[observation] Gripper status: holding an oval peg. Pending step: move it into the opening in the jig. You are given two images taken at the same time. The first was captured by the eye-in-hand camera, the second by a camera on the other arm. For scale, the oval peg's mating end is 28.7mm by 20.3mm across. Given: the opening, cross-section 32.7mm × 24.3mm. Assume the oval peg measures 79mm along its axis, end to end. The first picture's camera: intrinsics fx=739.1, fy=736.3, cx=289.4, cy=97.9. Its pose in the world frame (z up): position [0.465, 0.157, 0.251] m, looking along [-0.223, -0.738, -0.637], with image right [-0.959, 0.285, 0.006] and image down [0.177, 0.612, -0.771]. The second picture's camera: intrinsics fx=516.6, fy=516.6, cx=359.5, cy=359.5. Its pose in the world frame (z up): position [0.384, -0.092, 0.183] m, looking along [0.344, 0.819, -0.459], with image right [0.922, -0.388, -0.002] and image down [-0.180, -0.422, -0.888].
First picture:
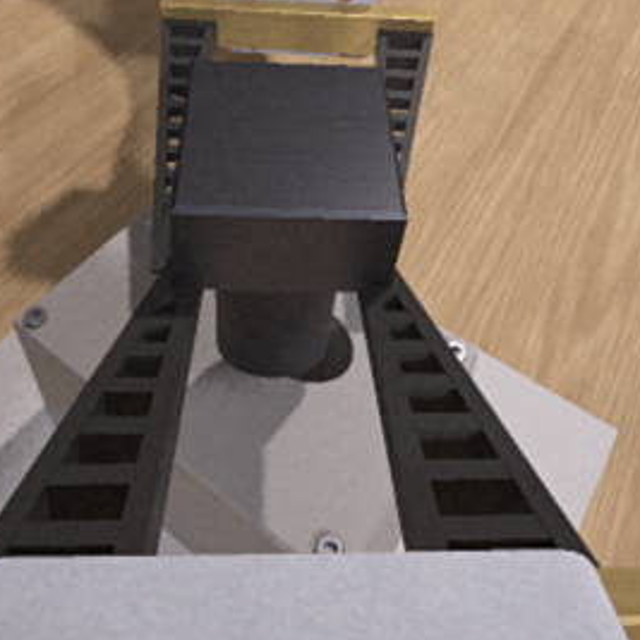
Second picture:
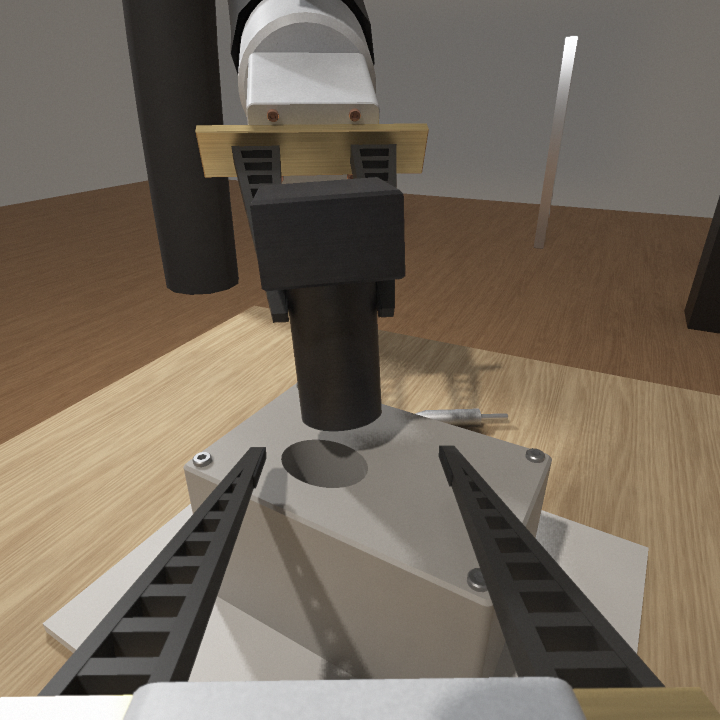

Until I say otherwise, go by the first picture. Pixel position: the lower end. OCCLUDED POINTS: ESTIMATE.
(271, 343)

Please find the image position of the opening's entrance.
(299, 337)

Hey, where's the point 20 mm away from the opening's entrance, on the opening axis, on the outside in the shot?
(300, 294)

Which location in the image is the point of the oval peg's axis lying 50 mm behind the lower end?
(281, 223)

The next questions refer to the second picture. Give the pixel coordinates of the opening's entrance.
(324, 462)

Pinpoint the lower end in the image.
(342, 417)

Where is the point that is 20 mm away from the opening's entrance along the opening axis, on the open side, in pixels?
(322, 414)

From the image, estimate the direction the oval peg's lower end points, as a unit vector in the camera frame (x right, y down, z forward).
[0.06, 0.91, 0.42]

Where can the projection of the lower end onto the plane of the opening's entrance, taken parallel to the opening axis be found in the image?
(342, 444)

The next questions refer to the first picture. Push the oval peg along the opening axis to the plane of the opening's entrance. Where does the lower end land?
(272, 368)

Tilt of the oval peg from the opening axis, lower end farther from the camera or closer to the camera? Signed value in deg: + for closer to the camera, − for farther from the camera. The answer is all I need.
-3

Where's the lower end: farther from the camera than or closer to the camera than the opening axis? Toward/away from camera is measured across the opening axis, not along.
closer

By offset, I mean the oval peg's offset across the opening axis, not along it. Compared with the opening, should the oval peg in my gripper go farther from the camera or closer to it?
It should go farther from the camera.

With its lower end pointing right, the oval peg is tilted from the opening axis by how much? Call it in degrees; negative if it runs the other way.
-3

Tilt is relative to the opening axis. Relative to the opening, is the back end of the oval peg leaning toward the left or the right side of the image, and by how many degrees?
Toward the right side, 3 degrees

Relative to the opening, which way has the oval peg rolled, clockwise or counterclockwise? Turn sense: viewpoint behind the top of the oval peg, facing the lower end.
counterclockwise

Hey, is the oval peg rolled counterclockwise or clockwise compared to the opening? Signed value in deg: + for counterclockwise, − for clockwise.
37

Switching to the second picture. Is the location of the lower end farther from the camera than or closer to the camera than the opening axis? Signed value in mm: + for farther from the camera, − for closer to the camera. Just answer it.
9.7

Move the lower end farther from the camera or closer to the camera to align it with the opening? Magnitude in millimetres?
closer, 9.7 mm

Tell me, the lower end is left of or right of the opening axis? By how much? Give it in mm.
right, 6.9 mm

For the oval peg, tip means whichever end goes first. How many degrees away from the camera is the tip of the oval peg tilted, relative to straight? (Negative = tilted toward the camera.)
-3°

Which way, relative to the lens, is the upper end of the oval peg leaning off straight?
Away from the lens
